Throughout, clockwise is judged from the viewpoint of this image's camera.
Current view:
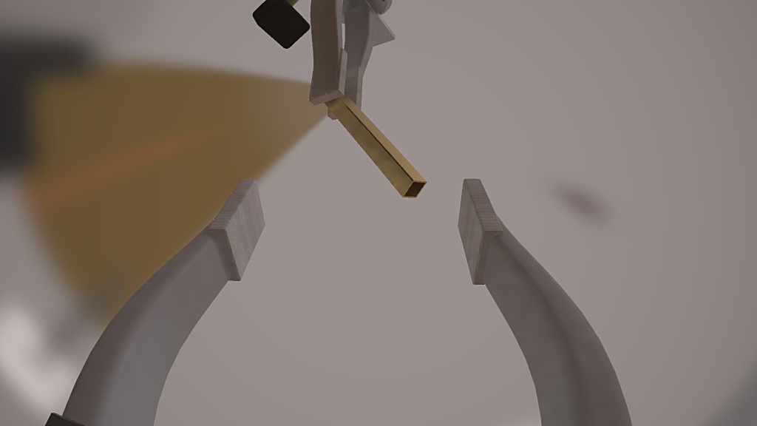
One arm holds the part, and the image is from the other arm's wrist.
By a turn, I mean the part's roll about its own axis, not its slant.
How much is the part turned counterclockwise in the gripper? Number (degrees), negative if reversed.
+23
